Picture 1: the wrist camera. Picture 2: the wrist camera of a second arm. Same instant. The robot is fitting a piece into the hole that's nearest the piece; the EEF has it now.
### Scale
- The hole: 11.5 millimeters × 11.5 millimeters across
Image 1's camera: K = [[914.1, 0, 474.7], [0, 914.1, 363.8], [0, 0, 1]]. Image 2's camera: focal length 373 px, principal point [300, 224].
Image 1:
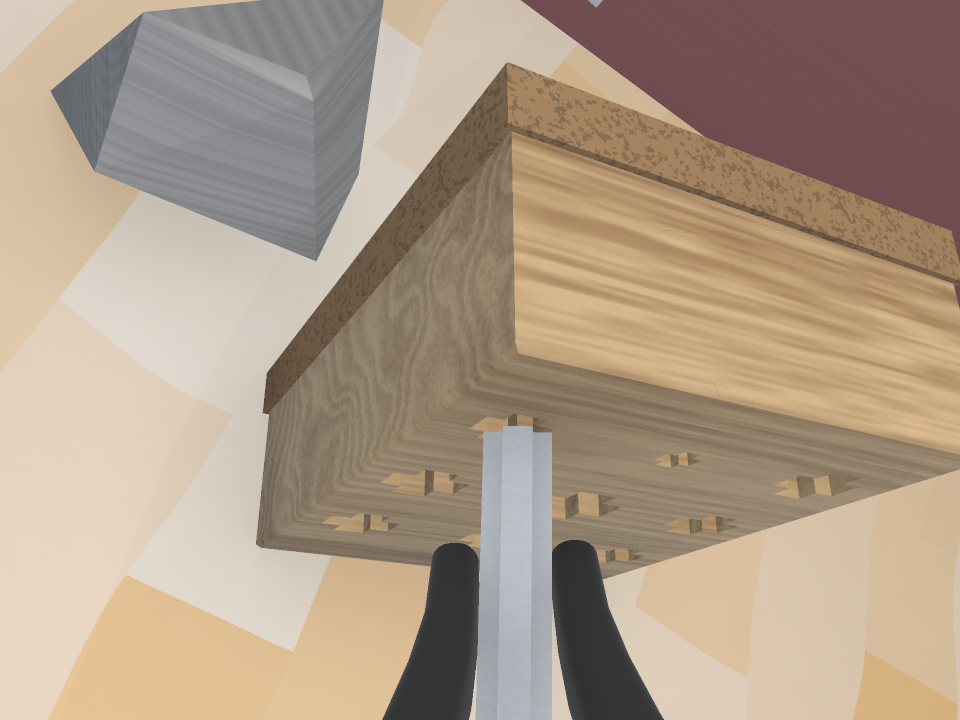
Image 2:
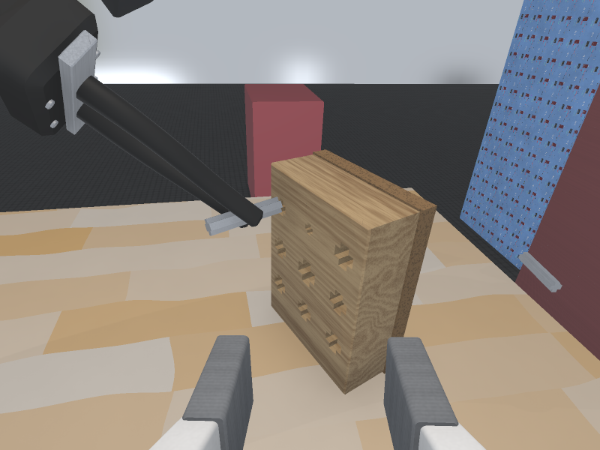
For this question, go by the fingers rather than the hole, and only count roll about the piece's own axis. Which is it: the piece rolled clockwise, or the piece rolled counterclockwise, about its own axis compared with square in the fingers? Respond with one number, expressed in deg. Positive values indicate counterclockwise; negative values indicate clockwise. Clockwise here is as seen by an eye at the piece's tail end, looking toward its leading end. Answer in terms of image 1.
0
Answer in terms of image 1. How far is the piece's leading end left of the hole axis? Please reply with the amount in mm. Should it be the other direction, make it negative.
-1.0
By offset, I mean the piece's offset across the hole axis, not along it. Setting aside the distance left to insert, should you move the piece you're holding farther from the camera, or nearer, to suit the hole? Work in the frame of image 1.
Farther
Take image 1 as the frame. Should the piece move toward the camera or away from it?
away
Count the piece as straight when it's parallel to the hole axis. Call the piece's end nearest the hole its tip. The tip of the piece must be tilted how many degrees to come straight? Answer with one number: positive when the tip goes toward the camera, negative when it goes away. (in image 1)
-3°
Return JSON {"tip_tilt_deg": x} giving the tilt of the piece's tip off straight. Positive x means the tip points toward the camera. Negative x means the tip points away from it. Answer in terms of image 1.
{"tip_tilt_deg": 3}
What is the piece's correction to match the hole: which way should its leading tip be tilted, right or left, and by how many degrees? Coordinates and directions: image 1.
Left, 2 degrees
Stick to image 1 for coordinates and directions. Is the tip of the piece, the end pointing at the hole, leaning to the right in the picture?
Yes
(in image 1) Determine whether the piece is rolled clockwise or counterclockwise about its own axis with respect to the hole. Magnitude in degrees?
counterclockwise, 30 degrees
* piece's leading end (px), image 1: [517, 436]
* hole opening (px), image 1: [511, 429]
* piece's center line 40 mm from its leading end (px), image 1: [514, 696]
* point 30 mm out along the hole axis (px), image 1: [514, 613]
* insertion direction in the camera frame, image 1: [0.00, -0.91, 0.41]
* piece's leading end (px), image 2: [278, 204]
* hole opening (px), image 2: [280, 206]
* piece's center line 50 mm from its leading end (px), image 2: [209, 227]
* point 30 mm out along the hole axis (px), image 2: [241, 217]
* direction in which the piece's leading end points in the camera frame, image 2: [0.84, -0.31, 0.46]
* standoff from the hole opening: 1.9 mm
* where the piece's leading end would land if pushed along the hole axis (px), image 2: [280, 204]
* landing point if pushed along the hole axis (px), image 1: [517, 425]
